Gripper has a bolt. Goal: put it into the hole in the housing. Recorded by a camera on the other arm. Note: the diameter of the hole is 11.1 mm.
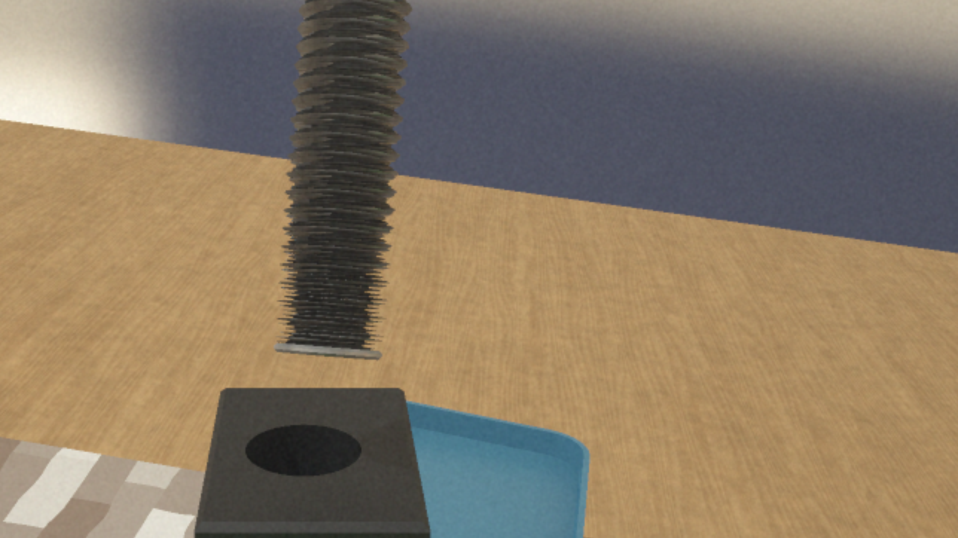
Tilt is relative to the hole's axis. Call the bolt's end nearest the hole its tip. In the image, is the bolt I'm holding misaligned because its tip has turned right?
No
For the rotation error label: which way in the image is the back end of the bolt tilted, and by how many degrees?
Right, 5°
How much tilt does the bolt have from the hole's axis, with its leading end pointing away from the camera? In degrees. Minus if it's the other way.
-21
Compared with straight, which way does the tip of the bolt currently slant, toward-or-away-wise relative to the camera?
Toward the camera
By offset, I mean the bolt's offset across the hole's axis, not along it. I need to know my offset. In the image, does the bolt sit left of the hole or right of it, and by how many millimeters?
Right of it, 2 mm
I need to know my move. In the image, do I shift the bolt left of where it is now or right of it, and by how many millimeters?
Left of it, 2 mm
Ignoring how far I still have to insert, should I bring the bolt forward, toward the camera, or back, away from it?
I should bring it back.
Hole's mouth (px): [303, 449]
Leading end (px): [327, 355]
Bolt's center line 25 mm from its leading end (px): [350, 72]
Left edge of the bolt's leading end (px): [273, 351]
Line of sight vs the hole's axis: 64°
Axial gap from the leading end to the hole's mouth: 11 mm
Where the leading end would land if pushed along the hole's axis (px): [327, 465]
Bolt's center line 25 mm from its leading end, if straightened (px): [329, 65]
